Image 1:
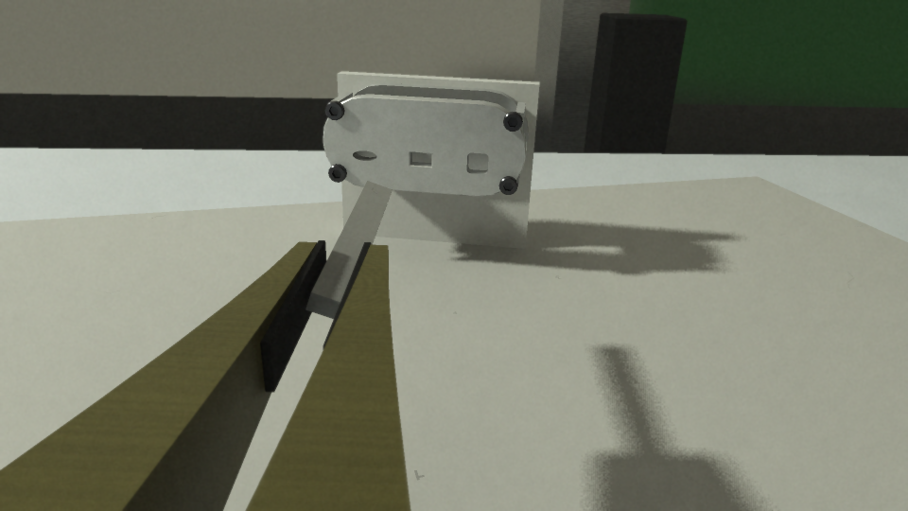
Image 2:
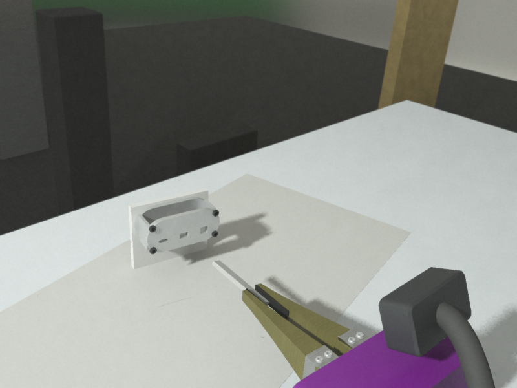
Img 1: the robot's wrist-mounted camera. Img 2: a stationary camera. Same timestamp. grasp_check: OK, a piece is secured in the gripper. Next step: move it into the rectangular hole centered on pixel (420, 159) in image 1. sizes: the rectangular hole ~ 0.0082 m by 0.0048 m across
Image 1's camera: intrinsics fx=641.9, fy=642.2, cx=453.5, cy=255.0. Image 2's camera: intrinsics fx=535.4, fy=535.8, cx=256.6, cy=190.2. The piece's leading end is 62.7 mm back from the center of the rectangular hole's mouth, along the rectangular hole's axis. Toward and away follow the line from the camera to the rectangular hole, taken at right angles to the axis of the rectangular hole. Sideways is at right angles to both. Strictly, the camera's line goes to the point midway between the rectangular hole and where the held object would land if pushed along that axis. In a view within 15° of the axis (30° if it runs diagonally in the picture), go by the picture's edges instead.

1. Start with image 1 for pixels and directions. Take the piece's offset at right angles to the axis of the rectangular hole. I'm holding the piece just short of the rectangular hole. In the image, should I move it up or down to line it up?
down
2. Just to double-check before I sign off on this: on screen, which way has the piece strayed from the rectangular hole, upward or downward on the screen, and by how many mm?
Upward, 9 mm
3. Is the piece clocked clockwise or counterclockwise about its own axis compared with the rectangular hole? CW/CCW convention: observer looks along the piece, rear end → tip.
clockwise
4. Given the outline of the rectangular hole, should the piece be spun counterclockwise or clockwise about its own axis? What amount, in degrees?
19 deg counterclockwise
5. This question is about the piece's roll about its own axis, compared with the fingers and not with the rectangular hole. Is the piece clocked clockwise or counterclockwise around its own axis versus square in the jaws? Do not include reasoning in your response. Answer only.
clockwise
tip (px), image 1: [377, 191]
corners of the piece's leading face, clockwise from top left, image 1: [367, 180], [392, 189], [388, 202], [363, 193]
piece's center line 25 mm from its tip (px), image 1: [363, 224]
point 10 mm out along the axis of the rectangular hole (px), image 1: [415, 167]
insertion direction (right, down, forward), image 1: [0.13, -0.41, 0.90]
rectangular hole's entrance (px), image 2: [184, 235]
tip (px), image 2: [215, 262]
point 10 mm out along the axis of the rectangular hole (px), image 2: [188, 240]
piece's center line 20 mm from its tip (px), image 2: [229, 274]
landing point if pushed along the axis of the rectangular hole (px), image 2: [183, 227]
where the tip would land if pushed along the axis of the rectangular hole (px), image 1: [419, 136]
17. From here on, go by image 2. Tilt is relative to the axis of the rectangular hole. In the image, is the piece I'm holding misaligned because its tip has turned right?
No
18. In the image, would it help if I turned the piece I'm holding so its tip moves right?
Yes
